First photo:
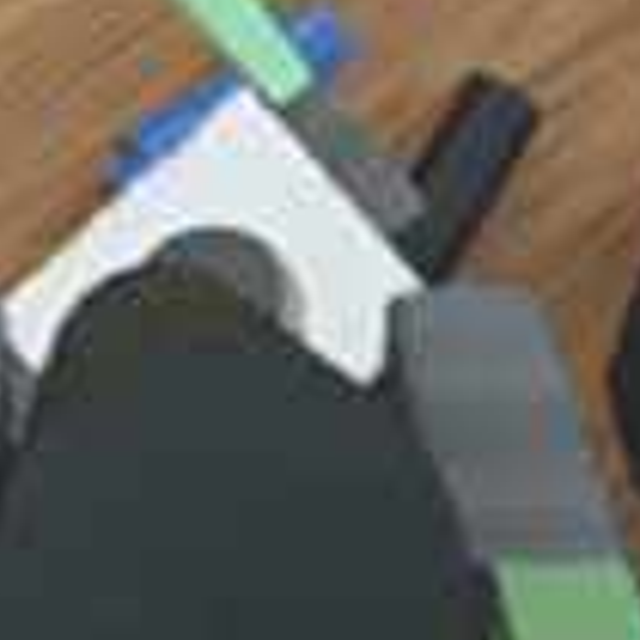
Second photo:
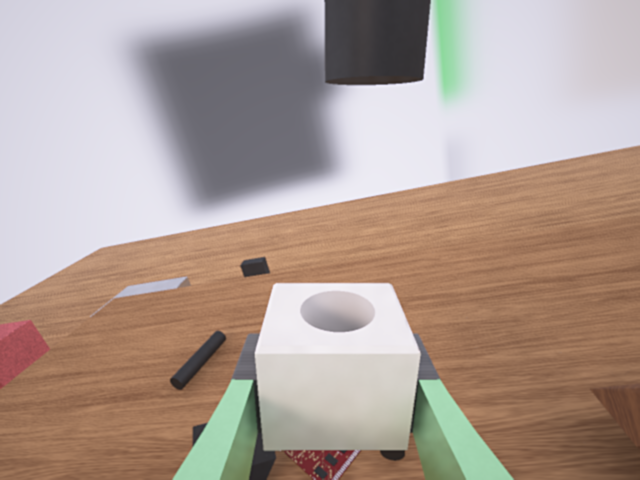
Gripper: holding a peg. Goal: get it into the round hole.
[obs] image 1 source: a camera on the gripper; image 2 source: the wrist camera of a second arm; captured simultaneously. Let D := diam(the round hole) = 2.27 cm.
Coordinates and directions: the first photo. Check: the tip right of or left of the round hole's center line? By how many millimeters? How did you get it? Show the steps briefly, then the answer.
Tip at [160, 382], round hole at [214, 319]
Gap along the axis ≈ 61.5 mm
Pushed straight in, it lands at [149, 328]
Its miss has a component of 65.4 px left
Scale that way ≈ 8.27 px/mm
Offset = 65.4 / 8.27 = 7.9 mm
Answer: left, 7.9 mm
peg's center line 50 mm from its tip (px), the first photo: [184, 456]
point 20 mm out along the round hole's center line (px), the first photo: [223, 333]
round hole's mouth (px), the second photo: [337, 309]
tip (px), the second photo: [373, 81]
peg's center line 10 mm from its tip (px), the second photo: [375, 28]
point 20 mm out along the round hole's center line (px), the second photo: [338, 248]
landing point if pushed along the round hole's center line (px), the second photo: [360, 317]
